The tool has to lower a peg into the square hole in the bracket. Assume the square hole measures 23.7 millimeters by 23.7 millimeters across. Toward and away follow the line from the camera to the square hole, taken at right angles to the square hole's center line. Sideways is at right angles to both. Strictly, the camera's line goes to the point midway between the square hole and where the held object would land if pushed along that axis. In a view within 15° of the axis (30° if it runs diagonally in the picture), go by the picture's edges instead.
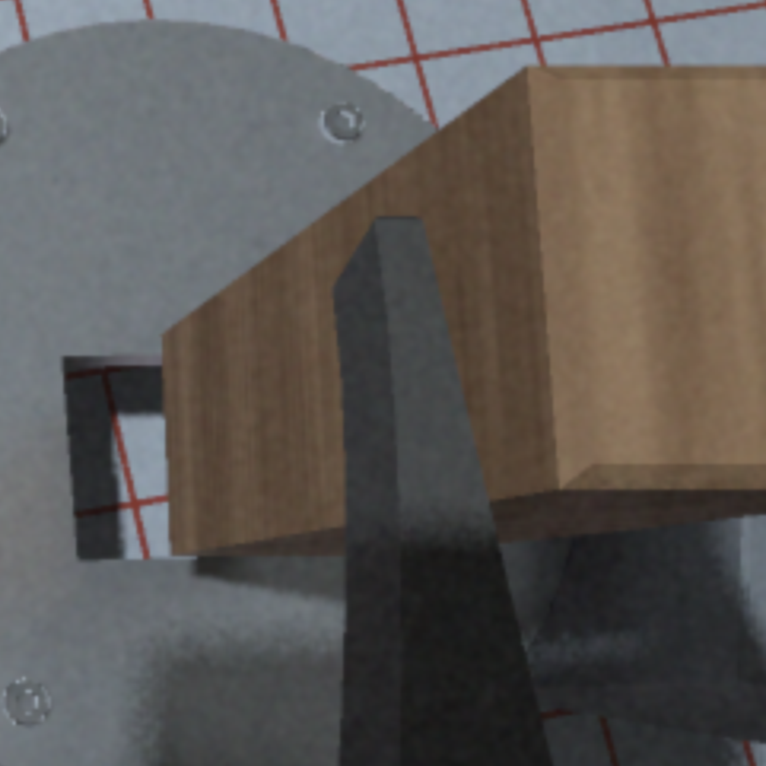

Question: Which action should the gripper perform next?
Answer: Swing the peg's rear end 5° away from the viewer, pivoting on its tip. Twist it 2° anticlockwise, as seen from its rear end. Shift the peg 4 mm toward the top of the picture and 3 mm toward the viewer. Then push it straight in.
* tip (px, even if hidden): (272, 444)
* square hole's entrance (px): (170, 454)
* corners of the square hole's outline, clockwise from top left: (61, 356), (260, 351), (281, 554), (77, 560)
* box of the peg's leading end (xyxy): [170, 347, 377, 544]
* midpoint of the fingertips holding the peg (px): (572, 244)
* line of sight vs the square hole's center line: 20°
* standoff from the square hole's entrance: 20 mm
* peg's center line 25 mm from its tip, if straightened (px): (379, 398)
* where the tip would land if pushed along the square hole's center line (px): (207, 473)
